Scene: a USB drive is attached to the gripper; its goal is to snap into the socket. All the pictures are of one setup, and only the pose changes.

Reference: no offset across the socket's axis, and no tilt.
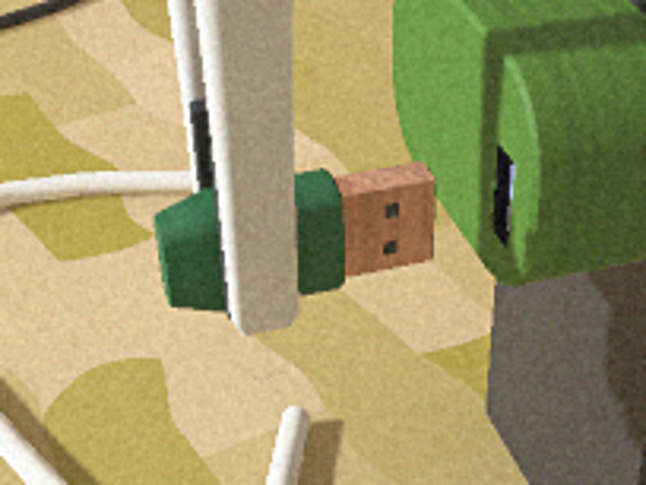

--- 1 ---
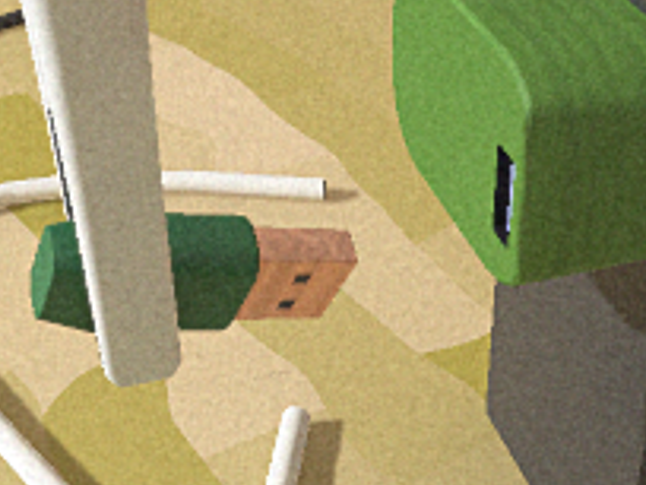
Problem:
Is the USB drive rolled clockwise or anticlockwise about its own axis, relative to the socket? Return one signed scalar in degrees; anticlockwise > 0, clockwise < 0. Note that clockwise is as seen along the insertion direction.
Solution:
-23
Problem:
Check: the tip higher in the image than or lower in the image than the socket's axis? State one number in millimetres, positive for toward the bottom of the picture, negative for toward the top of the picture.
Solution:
5
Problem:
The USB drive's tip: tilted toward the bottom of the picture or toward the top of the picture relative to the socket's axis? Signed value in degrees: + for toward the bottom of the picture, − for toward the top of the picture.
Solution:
11
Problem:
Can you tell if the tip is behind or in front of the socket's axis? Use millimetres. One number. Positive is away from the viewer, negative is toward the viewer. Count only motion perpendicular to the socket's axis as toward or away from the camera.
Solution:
-9
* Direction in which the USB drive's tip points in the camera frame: [0.89, -0.04, 0.46]

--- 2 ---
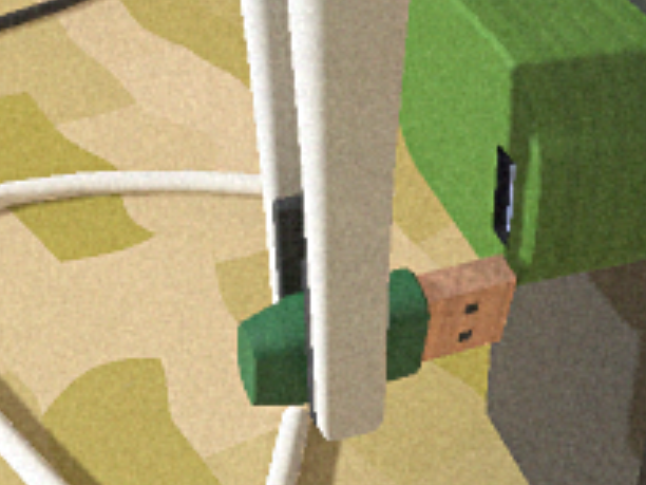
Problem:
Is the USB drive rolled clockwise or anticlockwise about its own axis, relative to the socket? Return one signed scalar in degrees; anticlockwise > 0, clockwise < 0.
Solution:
-14
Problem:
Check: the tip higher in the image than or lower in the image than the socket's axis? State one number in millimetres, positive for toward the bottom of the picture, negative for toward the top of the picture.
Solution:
12
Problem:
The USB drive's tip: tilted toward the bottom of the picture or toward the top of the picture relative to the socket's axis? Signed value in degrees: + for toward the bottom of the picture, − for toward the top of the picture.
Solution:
-2
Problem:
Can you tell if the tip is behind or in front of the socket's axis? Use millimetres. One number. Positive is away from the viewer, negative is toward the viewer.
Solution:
-2
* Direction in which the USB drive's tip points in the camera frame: [0.92, -0.25, 0.28]

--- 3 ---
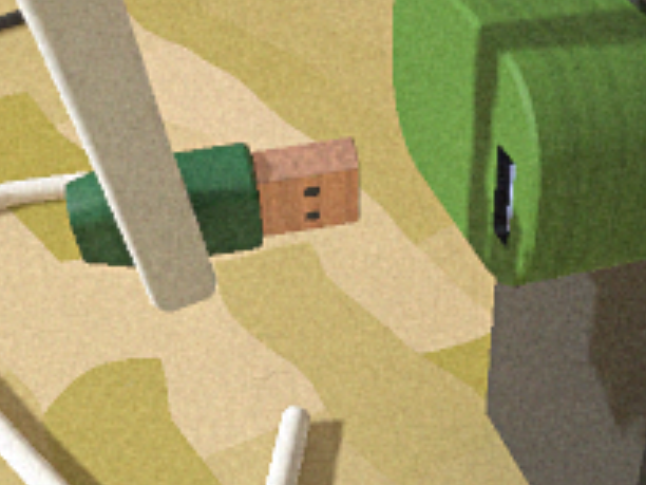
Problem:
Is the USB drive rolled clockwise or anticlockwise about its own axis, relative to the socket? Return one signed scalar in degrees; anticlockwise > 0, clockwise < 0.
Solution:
-25
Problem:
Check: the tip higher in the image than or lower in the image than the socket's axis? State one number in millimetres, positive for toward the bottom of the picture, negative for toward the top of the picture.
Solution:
-5
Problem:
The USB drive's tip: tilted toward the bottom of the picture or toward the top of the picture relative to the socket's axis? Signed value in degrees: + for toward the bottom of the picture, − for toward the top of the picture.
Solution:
1
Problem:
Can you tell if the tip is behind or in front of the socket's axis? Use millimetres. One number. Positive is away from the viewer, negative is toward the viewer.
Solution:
-3
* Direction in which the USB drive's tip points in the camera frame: [0.98, -0.17, 0.10]

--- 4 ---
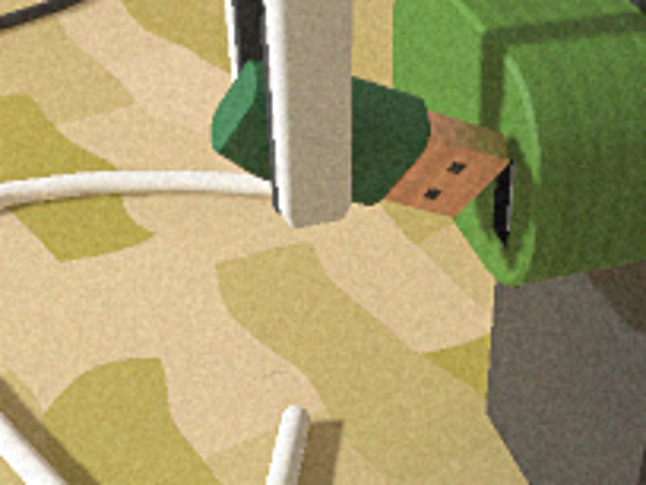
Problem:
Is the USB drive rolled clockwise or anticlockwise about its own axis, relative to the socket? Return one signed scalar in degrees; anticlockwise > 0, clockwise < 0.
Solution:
-23
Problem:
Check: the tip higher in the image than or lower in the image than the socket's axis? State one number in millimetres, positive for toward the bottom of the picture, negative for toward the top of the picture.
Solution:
-3
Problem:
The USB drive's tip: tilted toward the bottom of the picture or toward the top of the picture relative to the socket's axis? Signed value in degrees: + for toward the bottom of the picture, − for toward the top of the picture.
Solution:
21
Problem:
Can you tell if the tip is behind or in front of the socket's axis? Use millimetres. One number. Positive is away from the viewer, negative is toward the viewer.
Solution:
-2
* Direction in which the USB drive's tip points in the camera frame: [0.85, 0.14, 0.50]

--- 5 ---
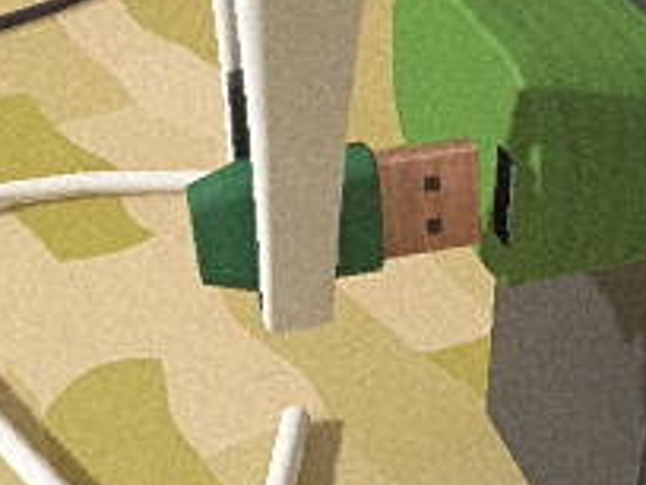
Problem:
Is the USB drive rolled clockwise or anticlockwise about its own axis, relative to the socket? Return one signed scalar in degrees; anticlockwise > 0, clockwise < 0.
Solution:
10
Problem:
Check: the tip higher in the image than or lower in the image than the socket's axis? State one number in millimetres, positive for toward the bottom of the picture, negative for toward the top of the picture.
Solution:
-1
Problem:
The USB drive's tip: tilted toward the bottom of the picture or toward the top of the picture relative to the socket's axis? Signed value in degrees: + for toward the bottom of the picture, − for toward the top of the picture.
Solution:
1
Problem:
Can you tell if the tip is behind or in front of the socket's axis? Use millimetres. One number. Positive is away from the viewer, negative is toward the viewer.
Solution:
-8
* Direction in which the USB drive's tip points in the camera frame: [0.97, -0.18, 0.15]

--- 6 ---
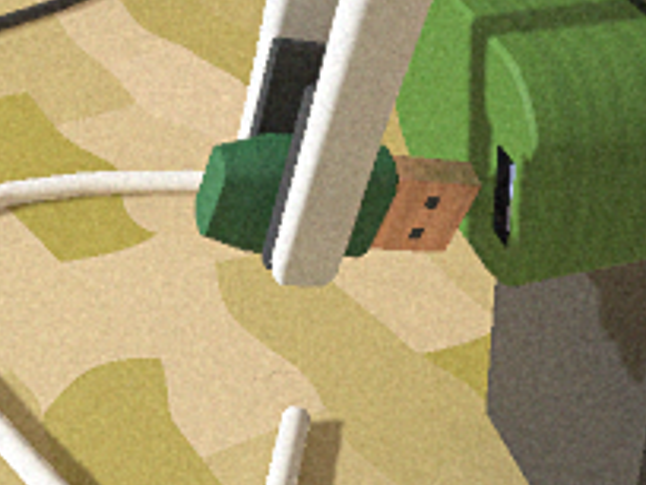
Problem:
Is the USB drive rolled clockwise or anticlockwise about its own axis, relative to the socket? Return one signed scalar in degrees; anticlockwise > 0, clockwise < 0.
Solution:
-13
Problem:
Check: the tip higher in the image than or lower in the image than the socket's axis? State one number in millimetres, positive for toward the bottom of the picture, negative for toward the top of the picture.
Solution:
0
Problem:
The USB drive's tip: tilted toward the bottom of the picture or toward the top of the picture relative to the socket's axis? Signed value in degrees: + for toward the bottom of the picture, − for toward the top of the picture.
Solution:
13
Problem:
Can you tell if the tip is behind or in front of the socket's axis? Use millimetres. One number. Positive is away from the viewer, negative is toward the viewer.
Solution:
4
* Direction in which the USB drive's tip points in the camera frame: [0.90, 0.00, 0.44]
